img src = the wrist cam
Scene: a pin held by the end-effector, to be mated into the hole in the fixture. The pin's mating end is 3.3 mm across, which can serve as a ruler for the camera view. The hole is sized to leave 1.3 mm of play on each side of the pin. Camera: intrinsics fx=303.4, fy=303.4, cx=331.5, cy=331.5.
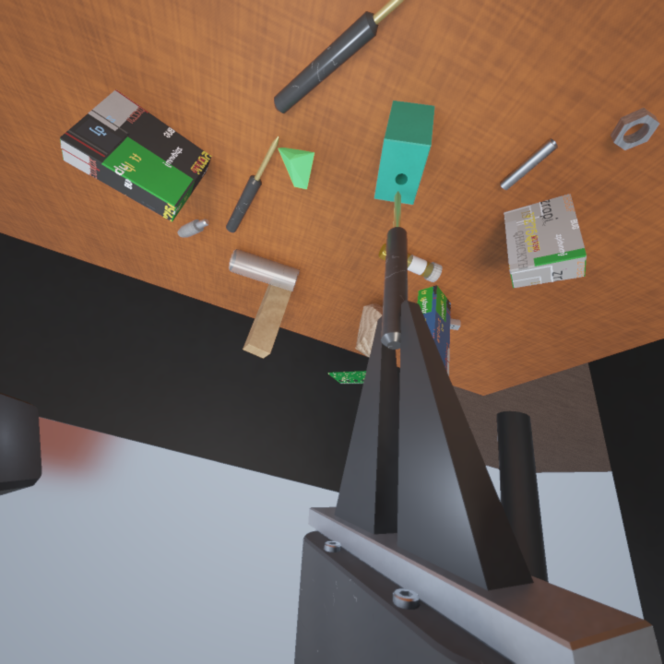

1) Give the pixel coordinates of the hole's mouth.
[401, 179]

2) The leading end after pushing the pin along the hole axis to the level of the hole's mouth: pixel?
[398, 189]

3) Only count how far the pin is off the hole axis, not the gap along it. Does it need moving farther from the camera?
No.

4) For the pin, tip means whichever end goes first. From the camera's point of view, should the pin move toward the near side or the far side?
Toward the near side.

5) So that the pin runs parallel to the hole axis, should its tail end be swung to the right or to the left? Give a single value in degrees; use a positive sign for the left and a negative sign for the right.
4.2

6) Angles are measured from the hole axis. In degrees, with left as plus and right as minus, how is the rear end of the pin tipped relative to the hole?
-4.2°

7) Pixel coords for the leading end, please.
[397, 191]

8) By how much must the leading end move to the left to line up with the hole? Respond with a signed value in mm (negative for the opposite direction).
-0.7

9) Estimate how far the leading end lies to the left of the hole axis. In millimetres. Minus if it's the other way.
0.7

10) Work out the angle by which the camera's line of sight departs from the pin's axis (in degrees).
28.1 deg

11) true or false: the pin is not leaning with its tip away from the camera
false

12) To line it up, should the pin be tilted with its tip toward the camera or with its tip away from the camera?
Tilt it 7.2° with its tip toward the camera.

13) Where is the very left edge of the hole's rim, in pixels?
[395, 178]

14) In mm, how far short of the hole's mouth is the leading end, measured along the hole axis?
1.4 mm

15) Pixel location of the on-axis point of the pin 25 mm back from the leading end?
[397, 220]
